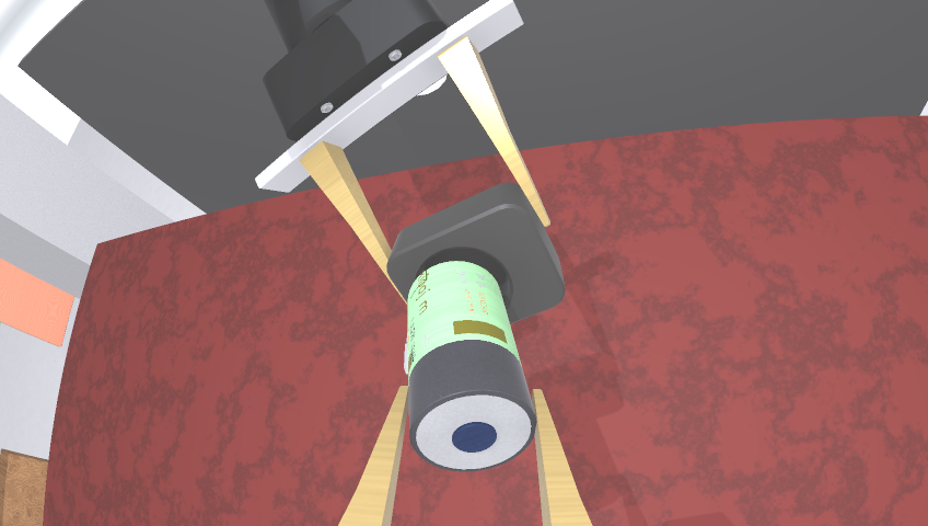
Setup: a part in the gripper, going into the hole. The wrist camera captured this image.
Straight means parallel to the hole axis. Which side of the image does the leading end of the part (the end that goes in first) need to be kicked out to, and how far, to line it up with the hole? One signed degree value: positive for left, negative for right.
-9°
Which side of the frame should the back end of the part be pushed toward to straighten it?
Left
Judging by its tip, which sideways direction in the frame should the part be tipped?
Right
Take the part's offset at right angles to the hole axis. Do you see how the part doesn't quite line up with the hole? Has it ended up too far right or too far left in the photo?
It's ended up too far left.
